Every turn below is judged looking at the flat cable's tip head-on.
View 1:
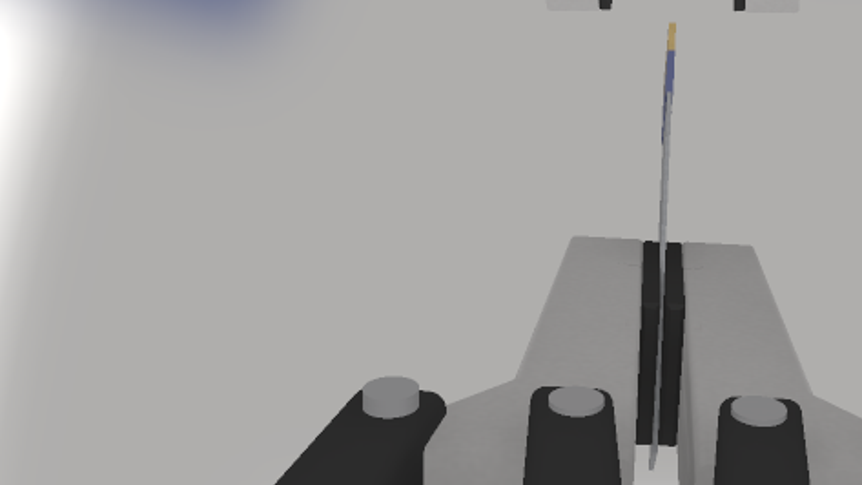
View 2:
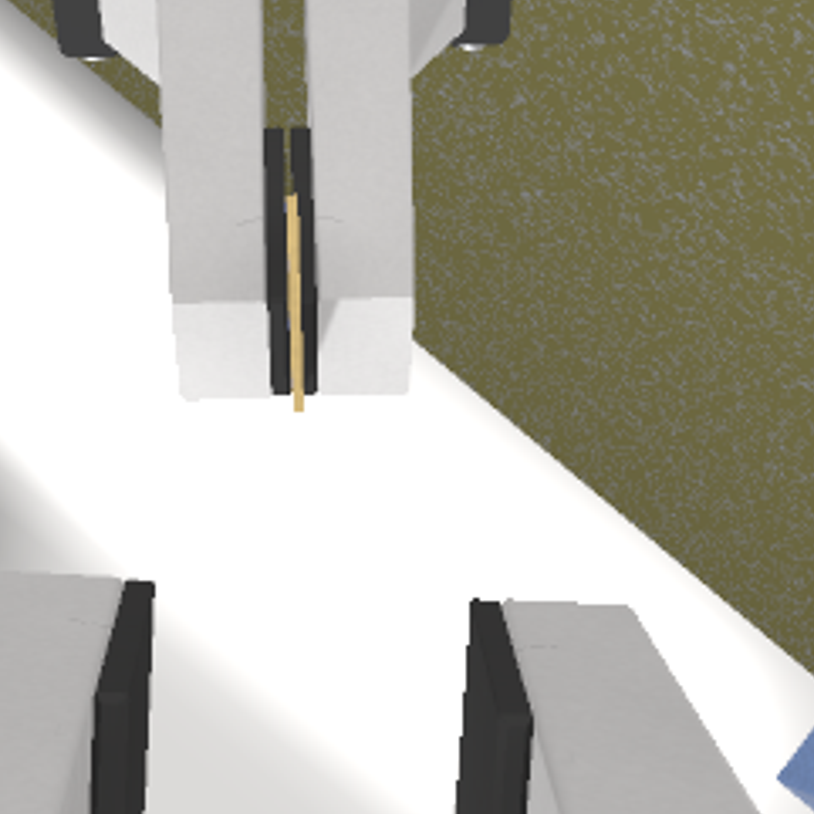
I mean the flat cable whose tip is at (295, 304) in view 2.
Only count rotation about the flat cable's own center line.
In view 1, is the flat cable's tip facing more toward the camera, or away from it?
Away
